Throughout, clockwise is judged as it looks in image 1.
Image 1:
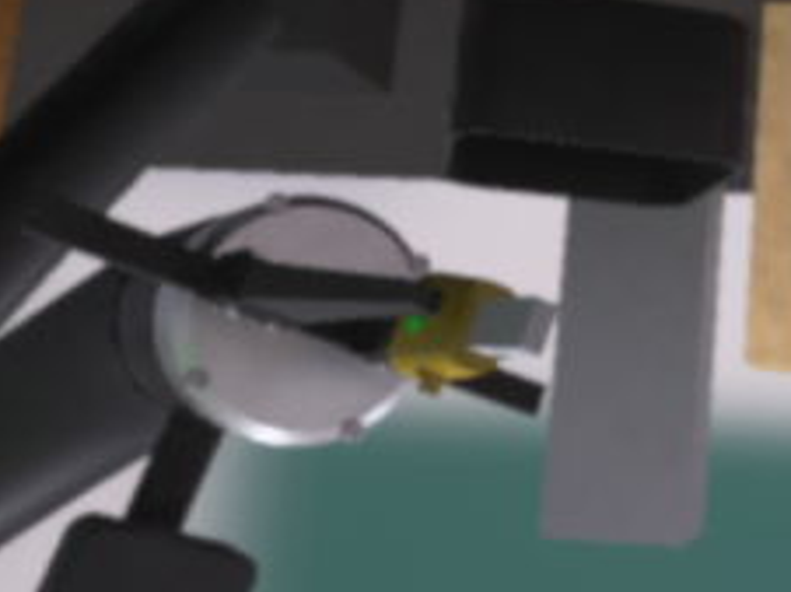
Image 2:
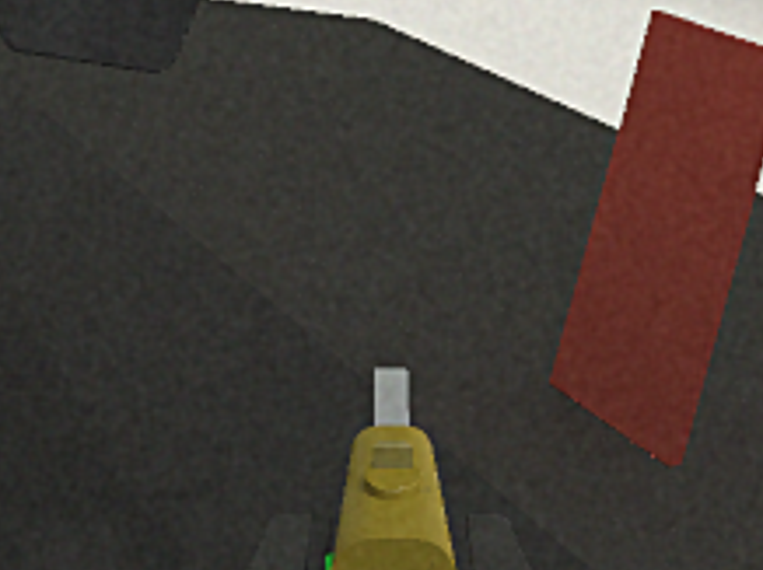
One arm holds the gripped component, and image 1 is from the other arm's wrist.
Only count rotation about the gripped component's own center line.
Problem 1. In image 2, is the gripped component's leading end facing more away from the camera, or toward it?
Away
